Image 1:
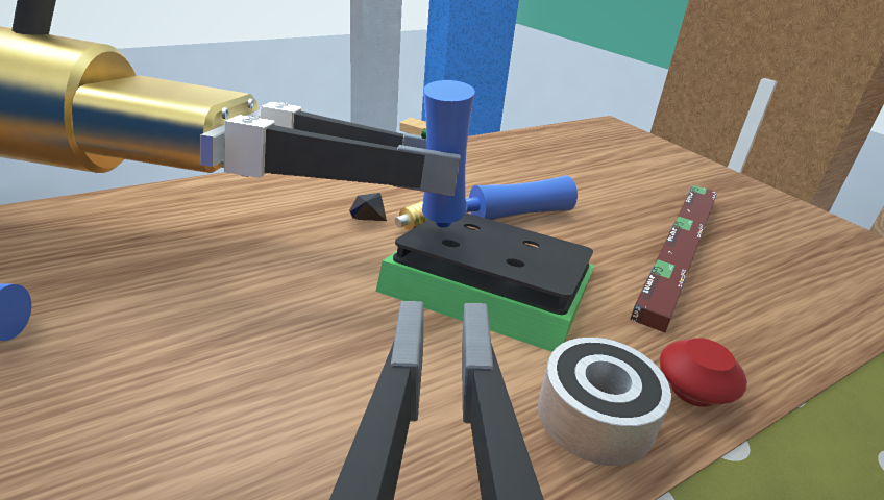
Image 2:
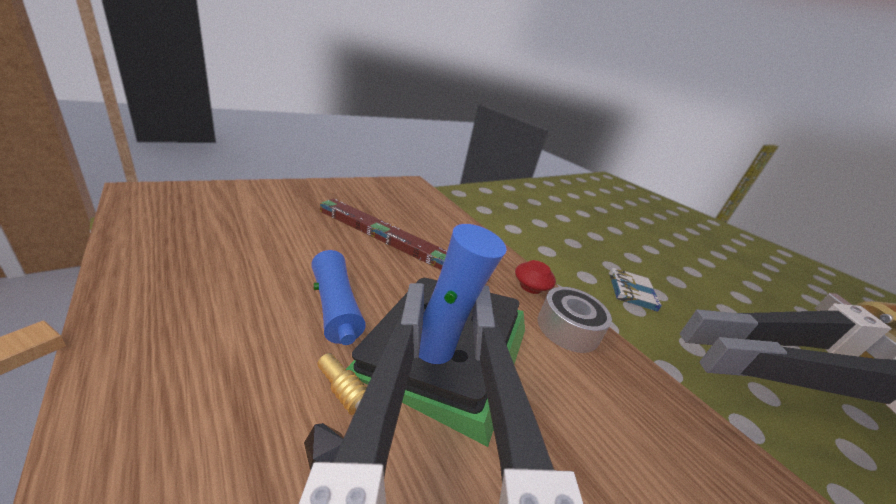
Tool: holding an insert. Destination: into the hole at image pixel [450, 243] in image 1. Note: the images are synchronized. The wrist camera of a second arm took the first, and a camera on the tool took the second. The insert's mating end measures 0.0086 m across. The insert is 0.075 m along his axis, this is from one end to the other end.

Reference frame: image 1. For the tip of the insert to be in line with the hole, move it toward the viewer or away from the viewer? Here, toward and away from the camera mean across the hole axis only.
toward
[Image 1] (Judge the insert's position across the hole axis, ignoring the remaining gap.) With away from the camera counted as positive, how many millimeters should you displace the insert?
-16 mm
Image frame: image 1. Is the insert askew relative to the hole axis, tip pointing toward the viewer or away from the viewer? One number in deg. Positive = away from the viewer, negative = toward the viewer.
17.4
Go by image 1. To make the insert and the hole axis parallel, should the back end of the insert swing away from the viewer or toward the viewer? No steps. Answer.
away
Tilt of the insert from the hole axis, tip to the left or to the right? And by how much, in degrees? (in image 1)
right, 5.6°
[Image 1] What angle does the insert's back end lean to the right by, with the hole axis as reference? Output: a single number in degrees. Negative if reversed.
-5.6
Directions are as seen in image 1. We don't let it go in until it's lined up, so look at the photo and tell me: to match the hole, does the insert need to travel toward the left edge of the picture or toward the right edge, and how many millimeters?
Toward the right edge, 6 mm
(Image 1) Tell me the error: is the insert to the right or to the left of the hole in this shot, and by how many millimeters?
To the left, 6 millimeters
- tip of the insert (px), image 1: (443, 223)
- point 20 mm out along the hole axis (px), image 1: (457, 206)
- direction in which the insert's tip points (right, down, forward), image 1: [-0.03, 0.78, 0.63]
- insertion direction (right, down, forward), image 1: [-0.16, 0.92, 0.37]
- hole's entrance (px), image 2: (459, 356)
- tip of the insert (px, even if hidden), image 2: (427, 355)
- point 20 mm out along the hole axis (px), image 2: (460, 326)
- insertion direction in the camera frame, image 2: [-0.02, 0.89, 0.45]
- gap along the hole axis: 4 mm
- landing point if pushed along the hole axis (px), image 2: (427, 361)
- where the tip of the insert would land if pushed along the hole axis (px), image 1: (442, 230)
